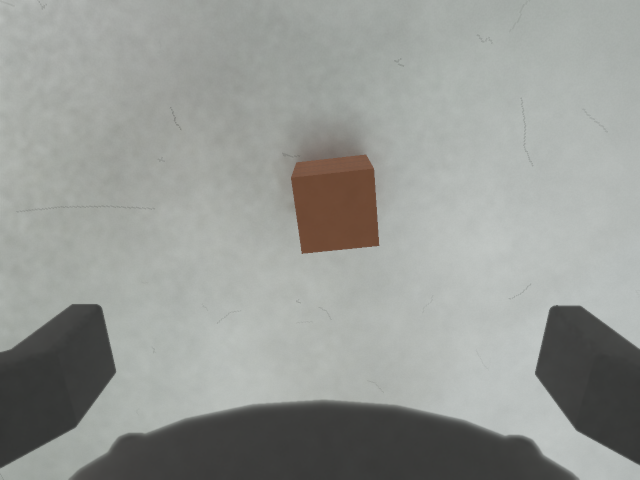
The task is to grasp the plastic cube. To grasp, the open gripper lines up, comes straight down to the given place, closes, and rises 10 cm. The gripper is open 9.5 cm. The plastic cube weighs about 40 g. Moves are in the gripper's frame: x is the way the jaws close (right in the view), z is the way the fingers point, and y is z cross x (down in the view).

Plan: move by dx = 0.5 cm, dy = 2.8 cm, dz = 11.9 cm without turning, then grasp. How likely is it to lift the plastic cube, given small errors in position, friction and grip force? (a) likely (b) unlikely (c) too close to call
b

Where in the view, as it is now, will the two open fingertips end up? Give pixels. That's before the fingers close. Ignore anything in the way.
[241, 249] and [425, 250]

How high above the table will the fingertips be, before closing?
1.3 cm

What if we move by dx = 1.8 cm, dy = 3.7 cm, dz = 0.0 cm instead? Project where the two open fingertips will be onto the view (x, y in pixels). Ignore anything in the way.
[206, 463] and [584, 466]

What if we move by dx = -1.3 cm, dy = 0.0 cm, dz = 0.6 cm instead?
[66, 325] and [471, 326]

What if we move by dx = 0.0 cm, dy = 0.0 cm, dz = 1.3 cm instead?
[135, 309] and [515, 310]

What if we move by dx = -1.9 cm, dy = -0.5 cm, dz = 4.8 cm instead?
[120, 240] and [413, 241]

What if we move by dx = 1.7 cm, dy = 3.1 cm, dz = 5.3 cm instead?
[242, 327] and [500, 328]

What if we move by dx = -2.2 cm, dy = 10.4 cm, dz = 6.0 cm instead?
[170, 456] and [382, 458]
